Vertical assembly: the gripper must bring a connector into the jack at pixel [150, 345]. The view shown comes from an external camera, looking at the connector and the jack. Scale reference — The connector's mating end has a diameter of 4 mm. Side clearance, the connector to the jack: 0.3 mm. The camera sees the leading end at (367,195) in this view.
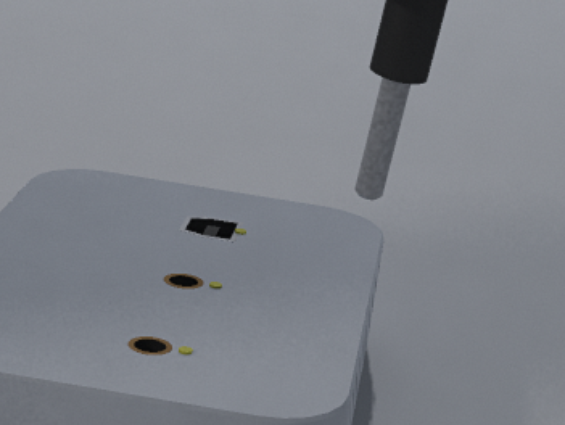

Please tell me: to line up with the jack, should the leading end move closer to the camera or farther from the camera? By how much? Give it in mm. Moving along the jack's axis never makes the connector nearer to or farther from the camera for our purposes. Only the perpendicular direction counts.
Closer, 5.5 mm
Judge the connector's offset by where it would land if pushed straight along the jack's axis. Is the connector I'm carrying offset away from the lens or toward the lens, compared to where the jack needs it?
It's offset away from the lens.
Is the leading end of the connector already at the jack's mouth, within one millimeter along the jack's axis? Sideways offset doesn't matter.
No
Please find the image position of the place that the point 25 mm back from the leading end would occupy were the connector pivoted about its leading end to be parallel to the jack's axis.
(395,16)
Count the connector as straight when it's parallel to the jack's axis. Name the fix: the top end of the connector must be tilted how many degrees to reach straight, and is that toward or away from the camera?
4 degrees away from the camera
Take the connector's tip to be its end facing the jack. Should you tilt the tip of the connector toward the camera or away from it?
toward
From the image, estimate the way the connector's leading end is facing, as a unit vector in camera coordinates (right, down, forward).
[-0.20, 0.86, 0.48]
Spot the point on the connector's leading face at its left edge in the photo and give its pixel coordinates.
(357,193)
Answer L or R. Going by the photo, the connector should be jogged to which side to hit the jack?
L
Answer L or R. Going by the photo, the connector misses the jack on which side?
R
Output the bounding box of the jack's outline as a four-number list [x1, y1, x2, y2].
[133, 339, 166, 352]
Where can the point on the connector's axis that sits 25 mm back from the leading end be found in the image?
(411,22)
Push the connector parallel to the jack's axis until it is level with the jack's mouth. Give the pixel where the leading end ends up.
(342,355)
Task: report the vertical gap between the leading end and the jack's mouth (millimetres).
24.4 mm
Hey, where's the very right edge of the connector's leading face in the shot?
(377,197)
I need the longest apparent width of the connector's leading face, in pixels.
20 px
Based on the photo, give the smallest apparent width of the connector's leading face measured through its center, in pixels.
7 px
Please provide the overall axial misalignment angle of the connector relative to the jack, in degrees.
6°
